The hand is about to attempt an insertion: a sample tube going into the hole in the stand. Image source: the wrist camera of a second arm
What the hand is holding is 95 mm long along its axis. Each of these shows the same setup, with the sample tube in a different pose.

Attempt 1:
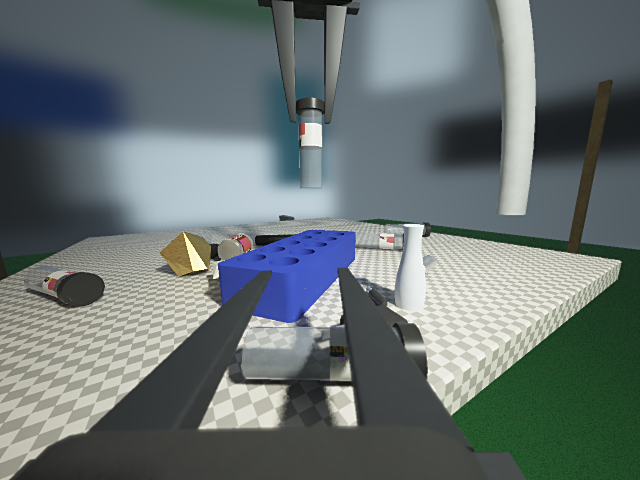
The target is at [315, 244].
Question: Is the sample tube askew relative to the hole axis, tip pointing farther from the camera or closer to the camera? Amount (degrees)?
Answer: closer, 1°

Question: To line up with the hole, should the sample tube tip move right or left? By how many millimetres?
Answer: right, 3.8 mm
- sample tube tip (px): [310, 188]
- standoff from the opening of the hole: 66.1 mm

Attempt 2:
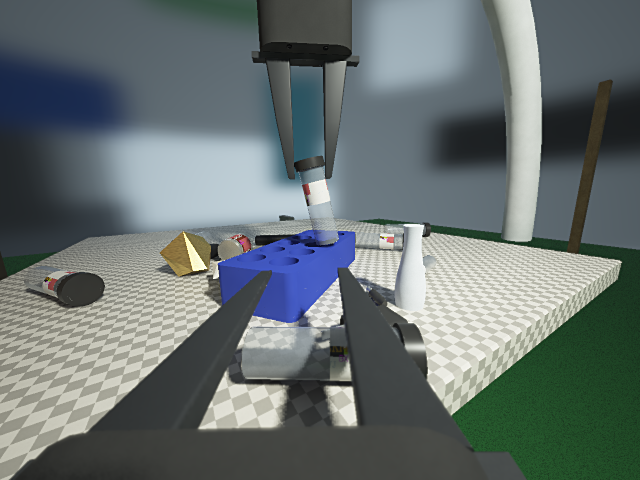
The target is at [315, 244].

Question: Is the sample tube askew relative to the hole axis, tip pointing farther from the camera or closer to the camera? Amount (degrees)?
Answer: farther, 2°

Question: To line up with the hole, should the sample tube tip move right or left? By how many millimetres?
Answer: left, 14.6 mm
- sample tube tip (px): [327, 242]
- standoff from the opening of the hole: 4.1 mm

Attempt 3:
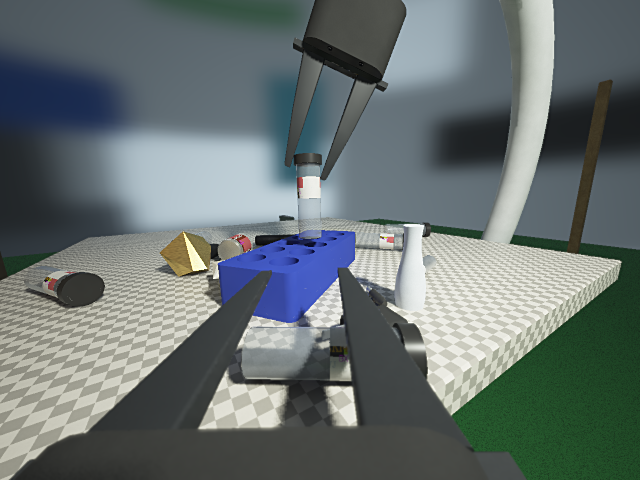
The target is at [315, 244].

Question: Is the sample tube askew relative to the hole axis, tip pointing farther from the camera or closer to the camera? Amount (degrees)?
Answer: closer, 2°

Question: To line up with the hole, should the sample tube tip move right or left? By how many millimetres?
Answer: right, 6.0 mm
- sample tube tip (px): [310, 237]
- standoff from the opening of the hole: 8.2 mm

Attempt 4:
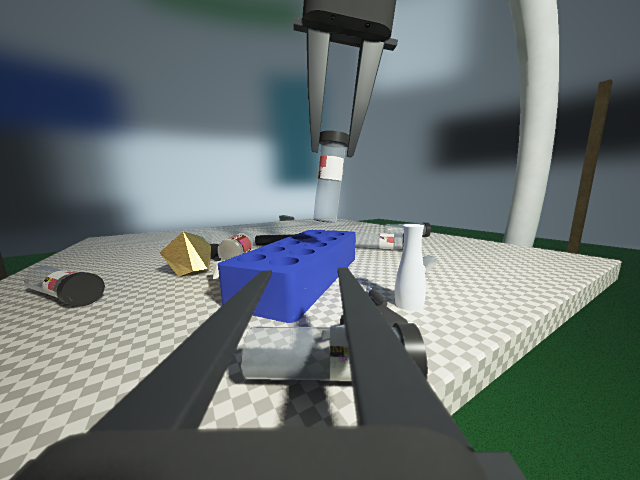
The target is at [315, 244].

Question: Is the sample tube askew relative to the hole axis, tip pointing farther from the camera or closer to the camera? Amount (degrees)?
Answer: closer, 1°

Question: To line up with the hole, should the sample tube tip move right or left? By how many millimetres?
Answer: left, 11.4 mm
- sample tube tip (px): [324, 221]
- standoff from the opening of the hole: 28.9 mm

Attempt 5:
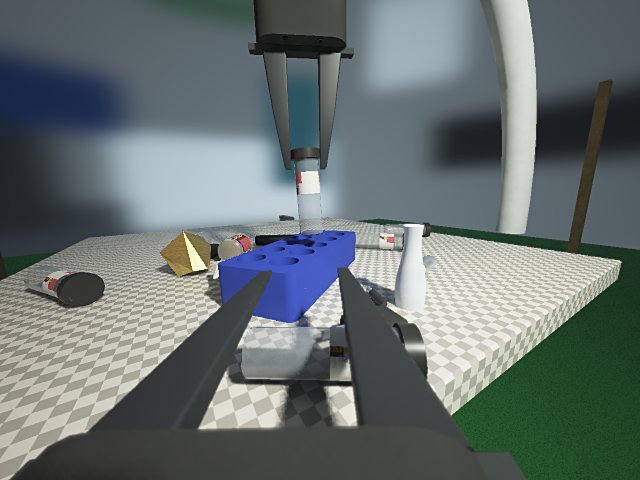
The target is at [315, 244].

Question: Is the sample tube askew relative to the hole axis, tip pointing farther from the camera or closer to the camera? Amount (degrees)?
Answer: closer, 1°

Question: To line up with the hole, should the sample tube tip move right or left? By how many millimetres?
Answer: right, 4.2 mm
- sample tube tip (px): [311, 233]
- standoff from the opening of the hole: 13.6 mm

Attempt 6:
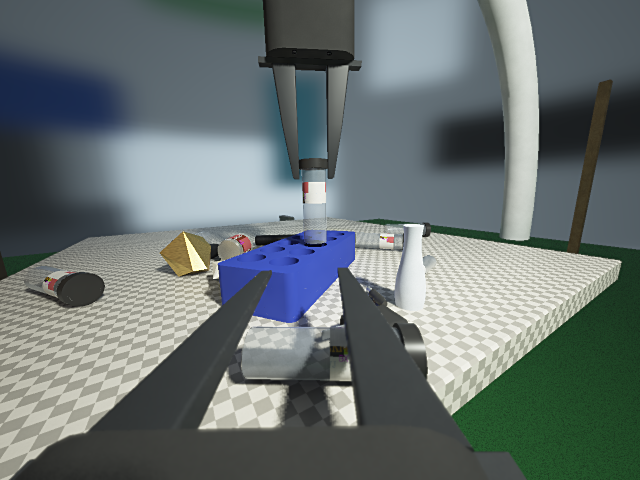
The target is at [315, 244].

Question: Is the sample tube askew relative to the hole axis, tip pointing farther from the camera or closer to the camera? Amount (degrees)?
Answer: 0°

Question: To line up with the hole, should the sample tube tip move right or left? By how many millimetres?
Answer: right, 0.1 mm
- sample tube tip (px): [315, 242]
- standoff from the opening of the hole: 2.8 mm

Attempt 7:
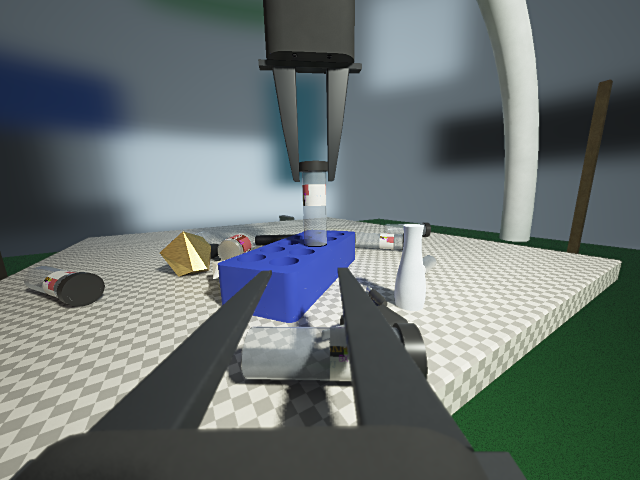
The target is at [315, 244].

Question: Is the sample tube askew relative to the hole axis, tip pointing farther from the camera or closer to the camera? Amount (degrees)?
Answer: 0°

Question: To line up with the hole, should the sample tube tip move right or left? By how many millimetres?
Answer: 0.0 mm
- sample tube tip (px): [315, 244]
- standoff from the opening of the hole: 0.1 mm

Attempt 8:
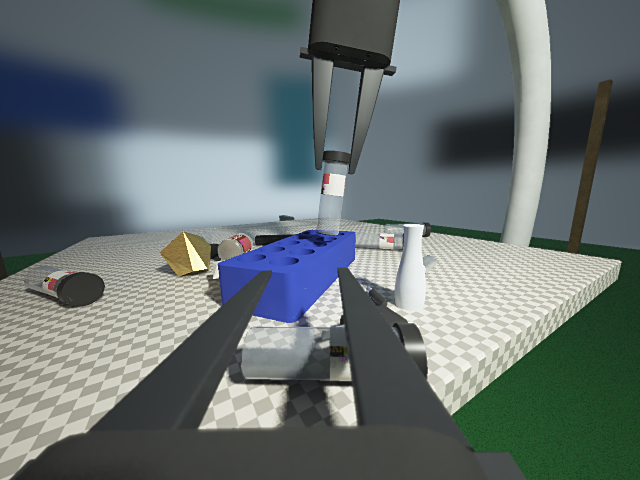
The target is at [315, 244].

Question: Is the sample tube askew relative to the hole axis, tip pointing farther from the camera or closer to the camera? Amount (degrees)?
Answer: closer, 1°

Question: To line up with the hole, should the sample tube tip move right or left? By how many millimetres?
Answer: left, 14.3 mm
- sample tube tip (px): [327, 233]
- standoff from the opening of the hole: 11.6 mm
